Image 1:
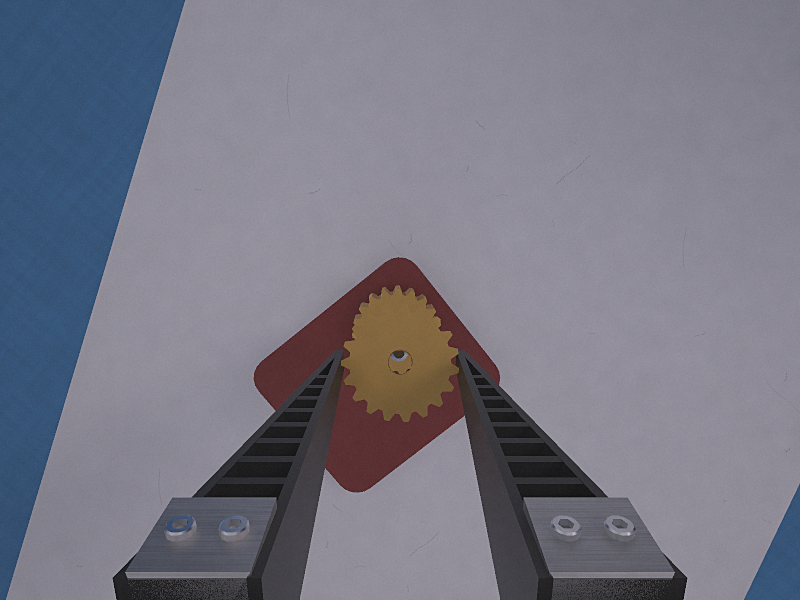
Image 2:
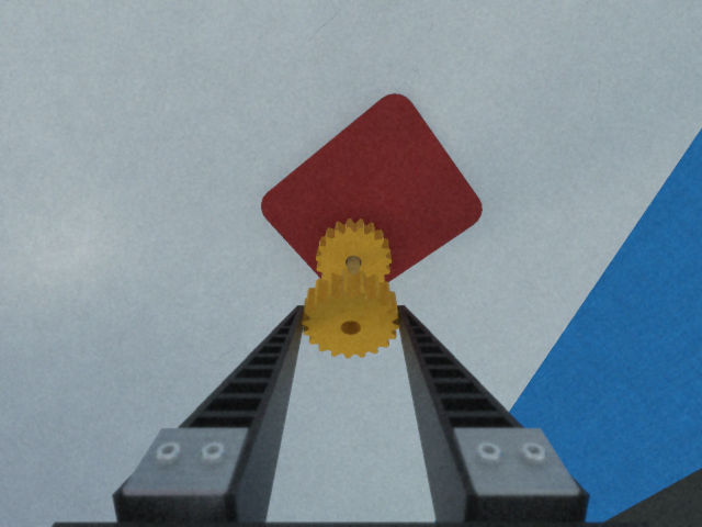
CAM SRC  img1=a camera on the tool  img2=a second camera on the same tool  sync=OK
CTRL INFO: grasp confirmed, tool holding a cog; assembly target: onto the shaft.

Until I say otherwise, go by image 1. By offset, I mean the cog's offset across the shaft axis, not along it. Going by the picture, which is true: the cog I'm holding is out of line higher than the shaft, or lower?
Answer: lower
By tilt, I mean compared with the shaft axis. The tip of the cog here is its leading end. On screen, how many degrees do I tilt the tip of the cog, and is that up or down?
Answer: 15°, up
